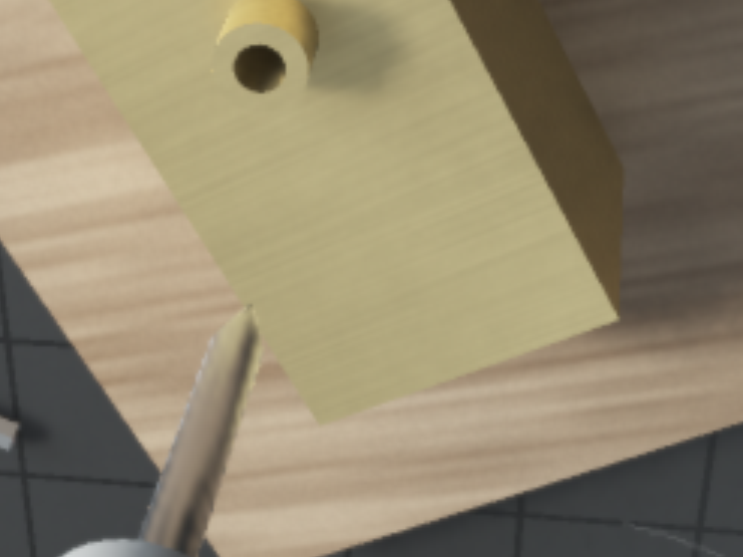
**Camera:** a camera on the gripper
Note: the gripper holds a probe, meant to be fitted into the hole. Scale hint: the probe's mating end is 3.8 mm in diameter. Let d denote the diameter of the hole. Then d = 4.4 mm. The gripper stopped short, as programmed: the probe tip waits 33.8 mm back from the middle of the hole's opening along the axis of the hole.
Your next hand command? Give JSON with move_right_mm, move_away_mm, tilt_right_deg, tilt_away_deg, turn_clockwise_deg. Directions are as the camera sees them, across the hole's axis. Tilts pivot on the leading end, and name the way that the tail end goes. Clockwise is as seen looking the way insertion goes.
{"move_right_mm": -4.8, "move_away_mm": -0.1, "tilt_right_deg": 2, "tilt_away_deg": 2, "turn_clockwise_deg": 0}
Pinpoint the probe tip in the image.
(250, 307)
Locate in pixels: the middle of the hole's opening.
(259, 68)
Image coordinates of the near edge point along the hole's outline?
(266, 45)
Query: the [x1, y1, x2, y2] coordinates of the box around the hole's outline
[233, 44, 285, 92]
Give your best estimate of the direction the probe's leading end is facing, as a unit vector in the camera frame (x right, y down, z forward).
[0.25, -0.58, 0.77]
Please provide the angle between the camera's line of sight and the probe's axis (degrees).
33
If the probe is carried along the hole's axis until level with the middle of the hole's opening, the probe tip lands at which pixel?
(314, 86)
